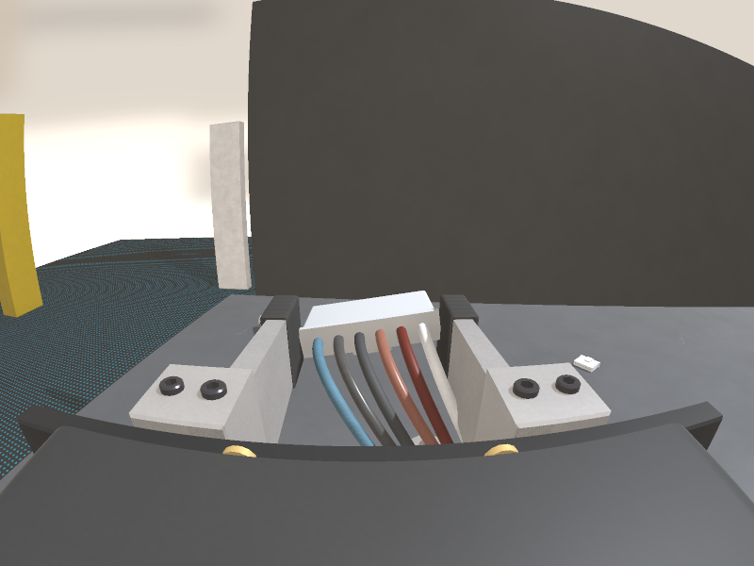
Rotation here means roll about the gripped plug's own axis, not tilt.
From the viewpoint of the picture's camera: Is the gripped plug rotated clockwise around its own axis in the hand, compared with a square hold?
No
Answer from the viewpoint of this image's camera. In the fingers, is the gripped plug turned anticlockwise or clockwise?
Anticlockwise
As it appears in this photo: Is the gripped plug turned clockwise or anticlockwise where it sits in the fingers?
Anticlockwise
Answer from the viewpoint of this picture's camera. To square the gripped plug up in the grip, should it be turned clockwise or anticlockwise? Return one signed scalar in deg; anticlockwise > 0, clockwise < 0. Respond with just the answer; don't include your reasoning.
-8
